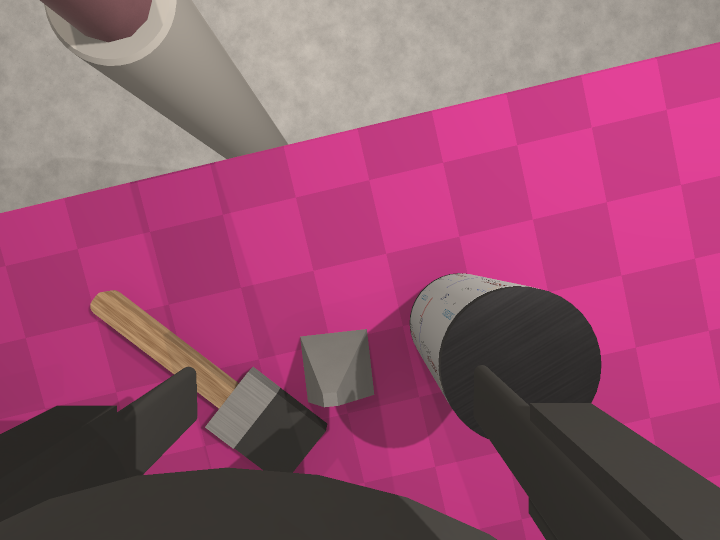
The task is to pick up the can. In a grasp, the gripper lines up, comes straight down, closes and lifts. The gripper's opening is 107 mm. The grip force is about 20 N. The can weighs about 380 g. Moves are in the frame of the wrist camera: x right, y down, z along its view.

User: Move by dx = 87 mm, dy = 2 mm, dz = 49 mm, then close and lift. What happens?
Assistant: It's held firmly, and lifts cleanly.

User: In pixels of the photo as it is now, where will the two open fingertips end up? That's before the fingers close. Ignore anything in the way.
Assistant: [405, 367] and [613, 366]

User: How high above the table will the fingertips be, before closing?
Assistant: 89 mm

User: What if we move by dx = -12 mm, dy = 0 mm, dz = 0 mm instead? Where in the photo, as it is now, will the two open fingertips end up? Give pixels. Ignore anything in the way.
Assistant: [167, 394] and [443, 392]

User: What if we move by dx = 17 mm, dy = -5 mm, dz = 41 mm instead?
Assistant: [267, 357] and [482, 356]

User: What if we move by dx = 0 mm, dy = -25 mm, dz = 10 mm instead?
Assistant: [207, 325] and [466, 324]

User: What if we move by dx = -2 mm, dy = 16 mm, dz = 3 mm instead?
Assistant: [195, 431] and [464, 430]

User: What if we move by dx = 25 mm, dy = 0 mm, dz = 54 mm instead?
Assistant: [289, 360] and [490, 359]

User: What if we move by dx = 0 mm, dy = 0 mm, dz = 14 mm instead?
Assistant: [211, 383] and [463, 382]

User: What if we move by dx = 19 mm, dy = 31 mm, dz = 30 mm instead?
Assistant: [265, 440] and [494, 439]

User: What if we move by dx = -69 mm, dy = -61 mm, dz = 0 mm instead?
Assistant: [19, 237] and [294, 235]
